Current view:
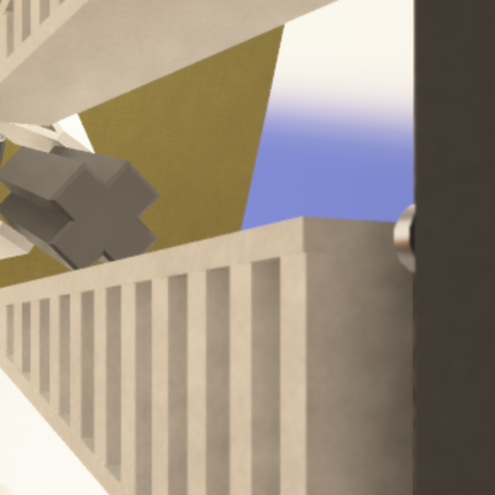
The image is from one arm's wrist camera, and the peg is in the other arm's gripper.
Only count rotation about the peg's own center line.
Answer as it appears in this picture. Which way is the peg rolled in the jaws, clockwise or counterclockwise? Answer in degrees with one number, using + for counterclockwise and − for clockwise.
-10

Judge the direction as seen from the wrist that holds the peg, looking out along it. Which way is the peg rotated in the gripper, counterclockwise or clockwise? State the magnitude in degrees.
counterclockwise, 10°

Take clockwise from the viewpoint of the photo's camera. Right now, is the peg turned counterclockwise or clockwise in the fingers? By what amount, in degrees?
clockwise, 10°
